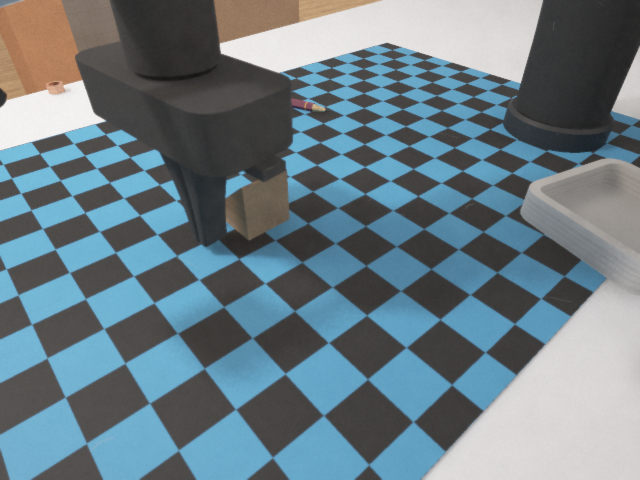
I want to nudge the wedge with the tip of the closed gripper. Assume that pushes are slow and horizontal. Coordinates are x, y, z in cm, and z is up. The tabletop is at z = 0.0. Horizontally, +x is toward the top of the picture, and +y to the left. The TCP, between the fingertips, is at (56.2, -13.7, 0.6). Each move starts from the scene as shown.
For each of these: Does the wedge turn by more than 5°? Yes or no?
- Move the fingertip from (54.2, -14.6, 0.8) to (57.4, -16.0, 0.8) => Yes
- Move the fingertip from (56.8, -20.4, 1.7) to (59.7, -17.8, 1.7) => Yes
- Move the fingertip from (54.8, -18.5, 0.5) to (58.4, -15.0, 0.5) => Yes
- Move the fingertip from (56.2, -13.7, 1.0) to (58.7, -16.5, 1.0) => Yes
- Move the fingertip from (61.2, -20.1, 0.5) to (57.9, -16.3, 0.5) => Yes
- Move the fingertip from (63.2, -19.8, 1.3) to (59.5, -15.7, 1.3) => Yes
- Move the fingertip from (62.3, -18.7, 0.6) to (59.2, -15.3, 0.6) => Yes
